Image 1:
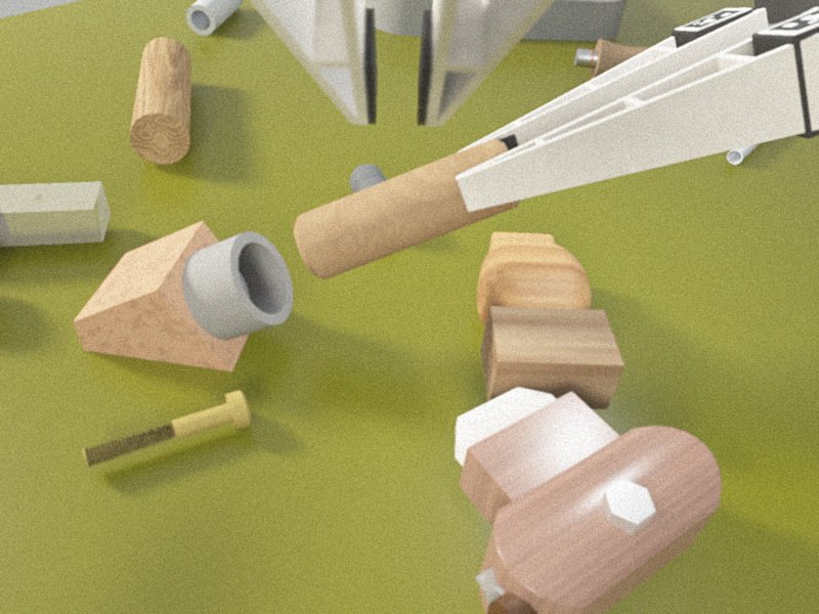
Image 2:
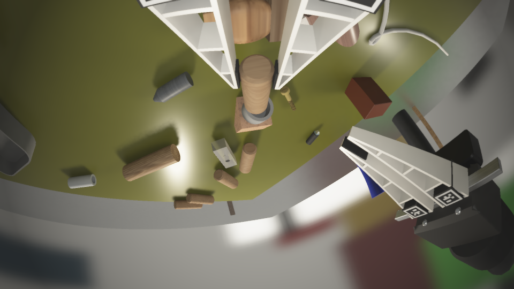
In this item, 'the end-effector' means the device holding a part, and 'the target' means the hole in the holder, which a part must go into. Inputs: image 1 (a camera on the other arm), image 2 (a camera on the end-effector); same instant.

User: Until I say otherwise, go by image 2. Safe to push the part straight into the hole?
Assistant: Not yet. Tilt the part's back end 15 deg to the right and 4 deg toward the bottom of the picture, pivoting on its tip. Move the part 6.9 mm to the right and 1.2 mm toward the top of the picture. Then guide it straight in.
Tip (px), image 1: (306, 250)
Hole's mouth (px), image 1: (263, 278)
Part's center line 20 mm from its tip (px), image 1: (372, 224)
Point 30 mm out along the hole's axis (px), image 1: (354, 244)
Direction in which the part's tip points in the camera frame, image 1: [-0.93, 0.34, 0.13]
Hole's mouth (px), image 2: (259, 106)
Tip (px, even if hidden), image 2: (255, 103)
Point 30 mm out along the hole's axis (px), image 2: (270, 97)
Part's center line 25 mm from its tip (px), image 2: (256, 92)
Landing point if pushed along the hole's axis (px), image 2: (252, 107)
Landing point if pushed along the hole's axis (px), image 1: (270, 263)
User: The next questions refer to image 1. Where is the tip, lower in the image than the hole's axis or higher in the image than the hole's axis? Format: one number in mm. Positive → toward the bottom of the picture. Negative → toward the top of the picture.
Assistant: -3.2
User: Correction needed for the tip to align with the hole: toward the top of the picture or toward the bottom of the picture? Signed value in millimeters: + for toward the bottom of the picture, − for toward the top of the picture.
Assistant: 3.2
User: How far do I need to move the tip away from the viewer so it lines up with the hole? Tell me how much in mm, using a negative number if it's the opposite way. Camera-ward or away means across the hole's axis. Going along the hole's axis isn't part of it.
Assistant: -6.2
